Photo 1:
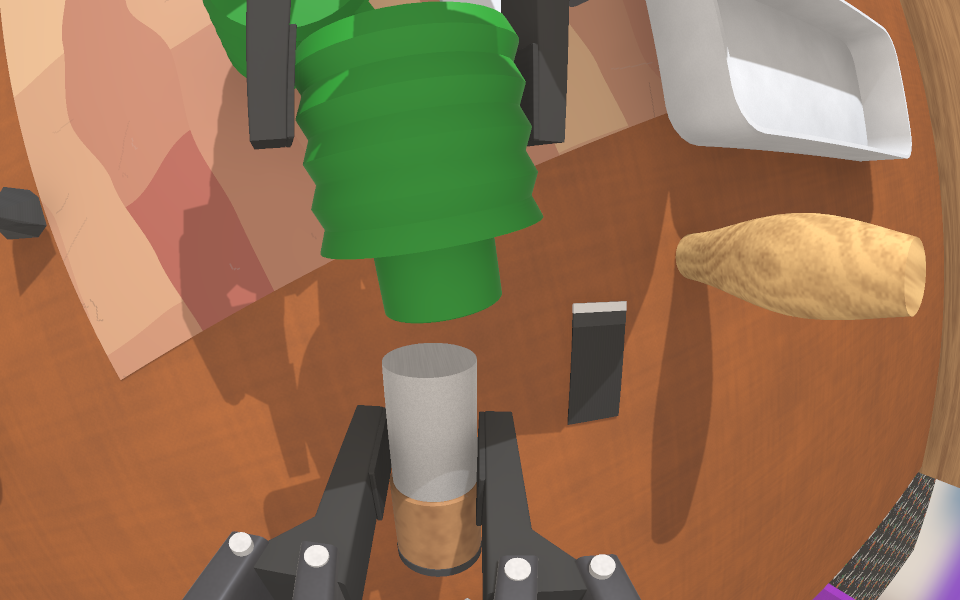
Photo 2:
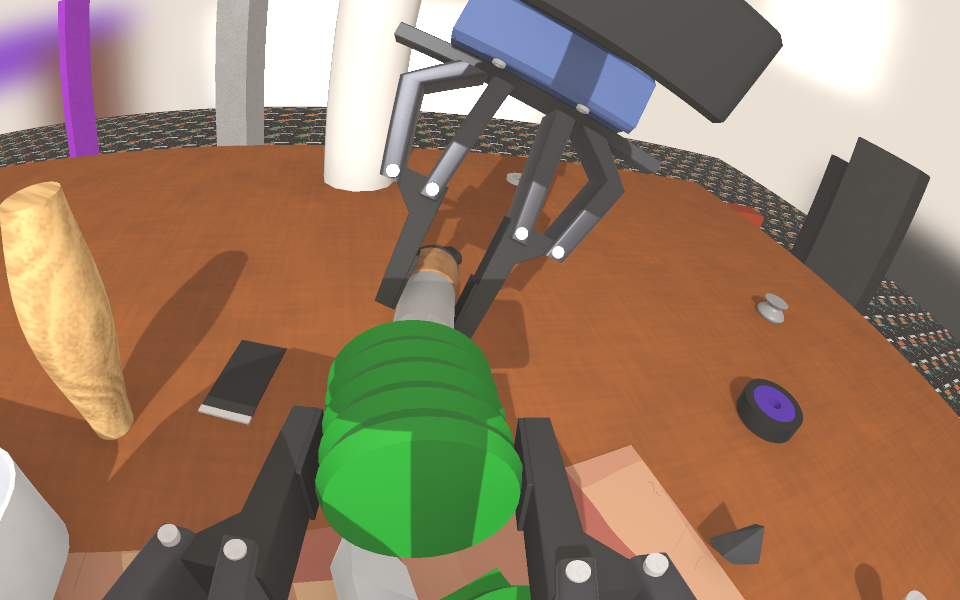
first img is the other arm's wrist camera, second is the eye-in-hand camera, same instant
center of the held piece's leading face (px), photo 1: x=443, y=301
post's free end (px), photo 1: x=429, y=358
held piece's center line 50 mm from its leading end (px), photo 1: x=406, y=72
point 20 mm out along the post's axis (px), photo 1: x=426, y=273
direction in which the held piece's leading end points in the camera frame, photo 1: [0.14, 0.94, 0.31]
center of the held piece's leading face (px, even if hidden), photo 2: x=407, y=358
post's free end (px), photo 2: x=421, y=340
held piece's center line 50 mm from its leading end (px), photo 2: x=419, y=482
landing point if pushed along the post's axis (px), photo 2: x=411, y=336
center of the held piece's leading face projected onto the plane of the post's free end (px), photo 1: x=444, y=359
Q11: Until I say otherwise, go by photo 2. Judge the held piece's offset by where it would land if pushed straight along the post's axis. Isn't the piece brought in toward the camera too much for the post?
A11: Yes
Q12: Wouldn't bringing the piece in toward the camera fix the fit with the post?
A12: No
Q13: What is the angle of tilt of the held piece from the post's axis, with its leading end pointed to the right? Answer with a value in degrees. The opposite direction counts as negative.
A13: -9
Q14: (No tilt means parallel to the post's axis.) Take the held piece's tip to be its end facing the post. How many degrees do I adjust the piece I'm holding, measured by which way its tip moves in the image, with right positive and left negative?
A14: 9°
